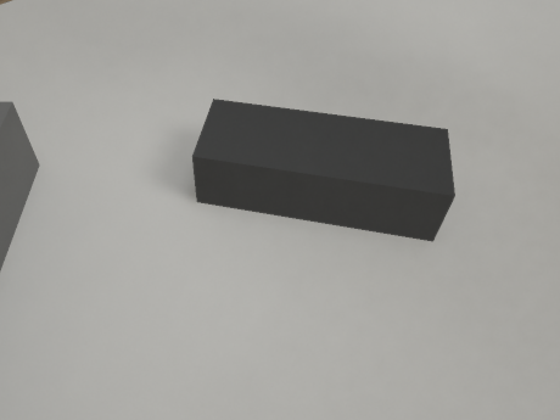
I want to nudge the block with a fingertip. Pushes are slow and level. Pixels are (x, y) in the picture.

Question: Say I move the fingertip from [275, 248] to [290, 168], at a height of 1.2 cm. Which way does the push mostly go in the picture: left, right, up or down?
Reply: up

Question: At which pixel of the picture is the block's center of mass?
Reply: [318, 166]

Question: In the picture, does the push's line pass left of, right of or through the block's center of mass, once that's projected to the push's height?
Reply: Left of it

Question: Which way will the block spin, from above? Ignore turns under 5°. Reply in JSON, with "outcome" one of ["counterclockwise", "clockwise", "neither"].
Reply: {"outcome": "clockwise"}
